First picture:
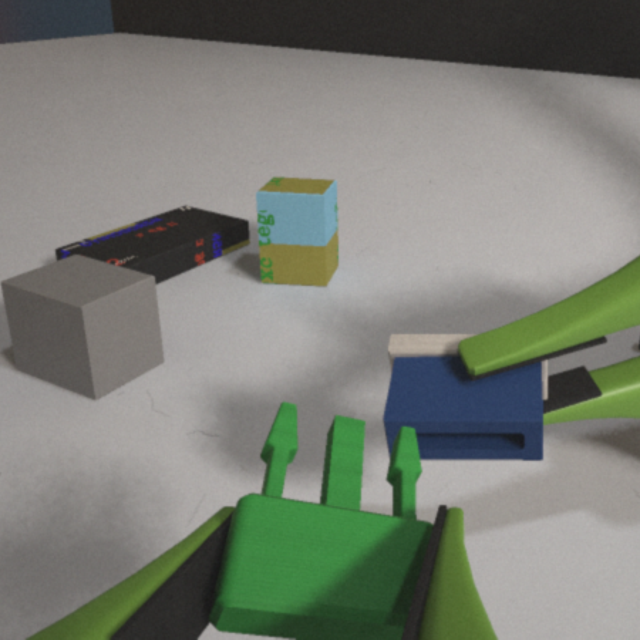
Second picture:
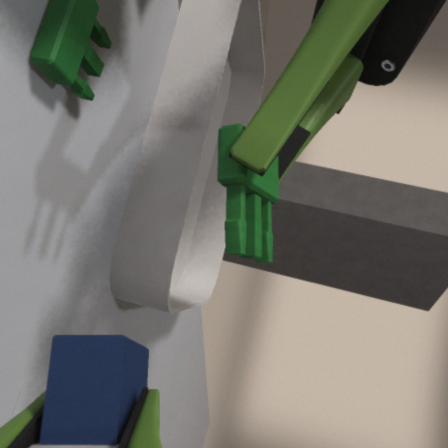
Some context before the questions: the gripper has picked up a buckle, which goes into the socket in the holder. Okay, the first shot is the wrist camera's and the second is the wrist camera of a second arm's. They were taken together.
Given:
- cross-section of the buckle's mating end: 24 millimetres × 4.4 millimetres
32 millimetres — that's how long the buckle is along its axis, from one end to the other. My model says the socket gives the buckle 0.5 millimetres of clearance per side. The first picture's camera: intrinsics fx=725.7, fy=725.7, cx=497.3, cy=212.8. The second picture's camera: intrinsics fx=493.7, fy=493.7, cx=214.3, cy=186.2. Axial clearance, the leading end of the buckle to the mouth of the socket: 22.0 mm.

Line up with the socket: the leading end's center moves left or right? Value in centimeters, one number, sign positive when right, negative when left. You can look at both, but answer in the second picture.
-3.24
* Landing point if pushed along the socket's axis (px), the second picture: (252, 348)
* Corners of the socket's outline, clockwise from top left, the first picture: (403, 432), (524, 432), (524, 449), (405, 449)
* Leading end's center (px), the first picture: (346, 424)
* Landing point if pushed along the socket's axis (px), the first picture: (370, 328)
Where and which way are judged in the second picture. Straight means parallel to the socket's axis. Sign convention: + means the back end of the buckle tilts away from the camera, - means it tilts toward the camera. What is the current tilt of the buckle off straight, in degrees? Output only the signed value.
-8
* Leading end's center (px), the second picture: (250, 258)
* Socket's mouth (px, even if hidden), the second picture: (108, 342)
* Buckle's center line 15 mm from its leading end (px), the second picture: (250, 201)
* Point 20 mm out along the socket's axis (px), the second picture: (115, 249)
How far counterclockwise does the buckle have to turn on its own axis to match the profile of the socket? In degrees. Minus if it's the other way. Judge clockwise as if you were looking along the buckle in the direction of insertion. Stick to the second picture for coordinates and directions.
25
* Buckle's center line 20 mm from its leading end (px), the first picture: (336, 540)
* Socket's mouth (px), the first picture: (464, 441)
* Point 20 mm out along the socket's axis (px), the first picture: (457, 530)
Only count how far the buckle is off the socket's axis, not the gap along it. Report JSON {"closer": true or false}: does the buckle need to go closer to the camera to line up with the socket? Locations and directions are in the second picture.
{"closer": true}
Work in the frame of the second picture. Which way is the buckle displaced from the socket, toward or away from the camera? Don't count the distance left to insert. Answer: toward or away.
away
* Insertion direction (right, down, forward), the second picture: [0.00, 0.93, -0.38]
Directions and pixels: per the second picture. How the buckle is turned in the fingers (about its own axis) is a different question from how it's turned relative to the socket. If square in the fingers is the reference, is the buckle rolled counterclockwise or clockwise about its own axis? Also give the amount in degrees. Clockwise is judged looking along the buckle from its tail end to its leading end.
25° clockwise
